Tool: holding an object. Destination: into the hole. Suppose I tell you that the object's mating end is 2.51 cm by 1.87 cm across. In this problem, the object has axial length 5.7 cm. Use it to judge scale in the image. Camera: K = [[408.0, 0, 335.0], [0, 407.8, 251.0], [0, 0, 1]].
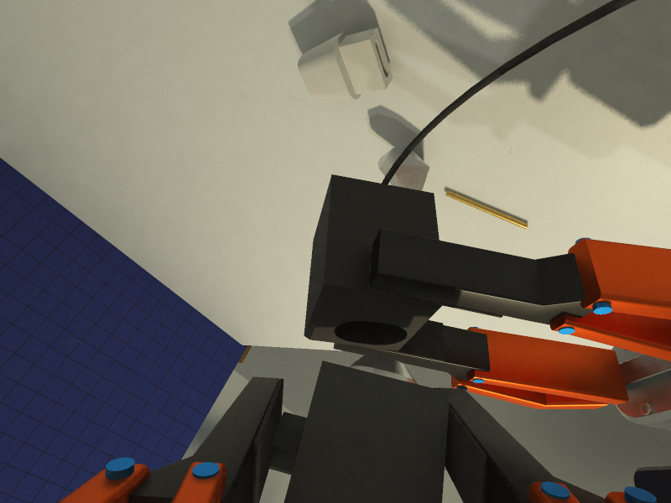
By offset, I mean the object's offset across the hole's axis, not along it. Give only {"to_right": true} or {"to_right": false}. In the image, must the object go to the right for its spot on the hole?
{"to_right": false}
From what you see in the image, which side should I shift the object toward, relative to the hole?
The left
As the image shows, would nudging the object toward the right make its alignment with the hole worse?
Yes
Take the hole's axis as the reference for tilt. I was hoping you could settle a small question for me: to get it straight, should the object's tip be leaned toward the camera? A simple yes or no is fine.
Yes
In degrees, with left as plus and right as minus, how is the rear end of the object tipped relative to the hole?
+11°
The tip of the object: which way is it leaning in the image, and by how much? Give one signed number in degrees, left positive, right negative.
-11°
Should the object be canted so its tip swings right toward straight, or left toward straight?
Left
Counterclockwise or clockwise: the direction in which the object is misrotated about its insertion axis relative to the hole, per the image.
counterclockwise
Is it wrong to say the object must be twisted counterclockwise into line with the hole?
Yes
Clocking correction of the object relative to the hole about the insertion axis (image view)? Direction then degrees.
CW 10 deg
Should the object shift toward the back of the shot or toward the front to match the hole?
Toward the back
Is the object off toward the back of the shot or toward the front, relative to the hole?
Toward the front
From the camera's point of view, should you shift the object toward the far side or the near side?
The far side
